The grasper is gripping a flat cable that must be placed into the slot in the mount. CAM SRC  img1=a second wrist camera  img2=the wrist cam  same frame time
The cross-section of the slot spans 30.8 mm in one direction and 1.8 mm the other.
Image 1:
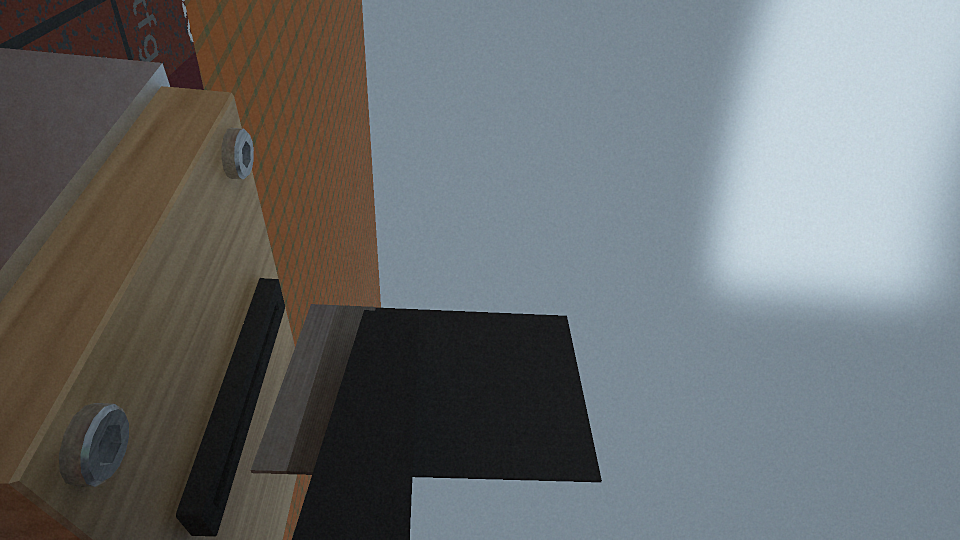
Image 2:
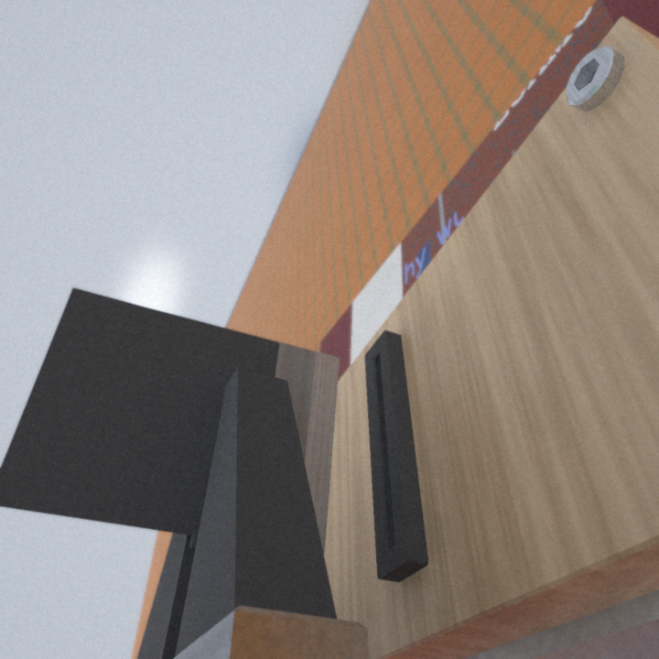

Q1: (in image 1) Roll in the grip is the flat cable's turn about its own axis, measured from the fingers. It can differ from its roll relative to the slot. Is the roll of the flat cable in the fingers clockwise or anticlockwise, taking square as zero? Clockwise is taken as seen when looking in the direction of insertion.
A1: Clockwise

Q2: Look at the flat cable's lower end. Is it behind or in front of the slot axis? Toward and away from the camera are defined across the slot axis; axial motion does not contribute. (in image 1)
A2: In front

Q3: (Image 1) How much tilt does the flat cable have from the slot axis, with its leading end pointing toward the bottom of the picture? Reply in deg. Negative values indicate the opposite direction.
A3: 1

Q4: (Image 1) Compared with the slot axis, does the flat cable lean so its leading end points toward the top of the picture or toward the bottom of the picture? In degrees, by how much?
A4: Down, 1°

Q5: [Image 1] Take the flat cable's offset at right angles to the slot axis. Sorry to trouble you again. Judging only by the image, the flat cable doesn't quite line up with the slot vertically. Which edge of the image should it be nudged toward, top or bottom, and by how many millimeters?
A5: Bottom, 2.5 mm

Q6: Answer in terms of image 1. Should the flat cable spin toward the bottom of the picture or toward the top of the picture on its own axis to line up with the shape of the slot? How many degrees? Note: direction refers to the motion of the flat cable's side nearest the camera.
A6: Down, 12°

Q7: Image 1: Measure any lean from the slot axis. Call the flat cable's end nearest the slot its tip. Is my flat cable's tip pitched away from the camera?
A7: Yes.

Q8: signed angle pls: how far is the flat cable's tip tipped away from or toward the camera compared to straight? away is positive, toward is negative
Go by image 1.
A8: +2°
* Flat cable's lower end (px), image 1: x=285, y=375
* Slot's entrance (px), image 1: x=251, y=392
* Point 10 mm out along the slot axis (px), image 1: x=323, y=395
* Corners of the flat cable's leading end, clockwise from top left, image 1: x=309, y=306, x=310, y=309, x=253, y=468, x=252, y=464
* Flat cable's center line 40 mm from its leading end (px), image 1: x=579, y=386
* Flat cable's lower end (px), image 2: x=331, y=447
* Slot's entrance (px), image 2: x=382, y=438
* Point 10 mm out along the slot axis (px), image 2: x=317, y=422
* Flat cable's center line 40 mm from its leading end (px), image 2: x=36, y=384
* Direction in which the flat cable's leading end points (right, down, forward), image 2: [0.92, 0.26, 0.28]
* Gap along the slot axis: 5.6 mm
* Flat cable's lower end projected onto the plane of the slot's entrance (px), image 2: x=365, y=455
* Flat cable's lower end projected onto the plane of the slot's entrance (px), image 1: x=243, y=373

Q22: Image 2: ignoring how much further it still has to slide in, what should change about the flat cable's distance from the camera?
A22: make it closer

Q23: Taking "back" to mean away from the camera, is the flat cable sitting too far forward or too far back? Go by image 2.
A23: too far back
